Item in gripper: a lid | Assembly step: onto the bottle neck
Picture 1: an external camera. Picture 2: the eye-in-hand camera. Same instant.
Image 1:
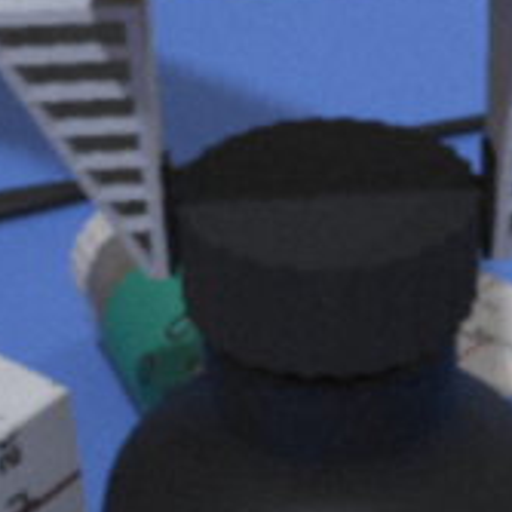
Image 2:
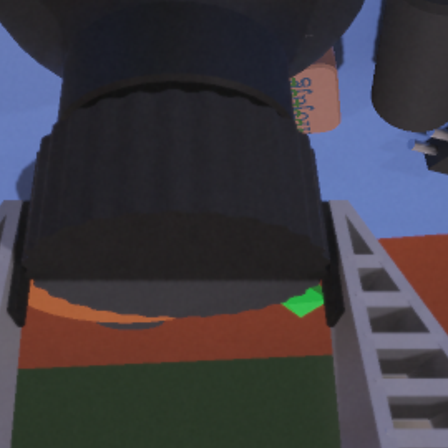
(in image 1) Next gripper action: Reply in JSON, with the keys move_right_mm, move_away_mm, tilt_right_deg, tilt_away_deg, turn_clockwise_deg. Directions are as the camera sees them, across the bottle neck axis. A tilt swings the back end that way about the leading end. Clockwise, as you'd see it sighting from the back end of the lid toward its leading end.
{"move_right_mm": 0.0, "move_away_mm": 0.3, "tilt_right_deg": 0, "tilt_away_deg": 0, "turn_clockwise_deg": 0}
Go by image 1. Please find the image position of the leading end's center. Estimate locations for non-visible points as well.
(329, 288)
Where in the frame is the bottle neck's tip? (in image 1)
(329, 306)
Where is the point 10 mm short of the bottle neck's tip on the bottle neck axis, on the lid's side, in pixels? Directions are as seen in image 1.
(328, 256)
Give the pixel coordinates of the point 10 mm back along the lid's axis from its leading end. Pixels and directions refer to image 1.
(328, 236)
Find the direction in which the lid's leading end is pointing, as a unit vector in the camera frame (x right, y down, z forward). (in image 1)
[0.03, 0.83, 0.55]
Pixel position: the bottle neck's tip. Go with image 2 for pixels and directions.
(175, 147)
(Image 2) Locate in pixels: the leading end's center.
(175, 167)
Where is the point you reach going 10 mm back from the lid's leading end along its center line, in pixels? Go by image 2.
(175, 220)
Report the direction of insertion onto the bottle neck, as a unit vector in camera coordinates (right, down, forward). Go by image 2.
[0.00, -0.81, 0.58]
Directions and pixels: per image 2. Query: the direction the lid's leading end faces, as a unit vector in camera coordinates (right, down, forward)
[0.00, -0.81, 0.59]
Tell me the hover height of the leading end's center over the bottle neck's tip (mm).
3.9
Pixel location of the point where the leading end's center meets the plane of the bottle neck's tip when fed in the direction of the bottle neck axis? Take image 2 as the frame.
(175, 148)
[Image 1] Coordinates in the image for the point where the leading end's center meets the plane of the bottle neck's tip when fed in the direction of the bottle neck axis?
(329, 307)
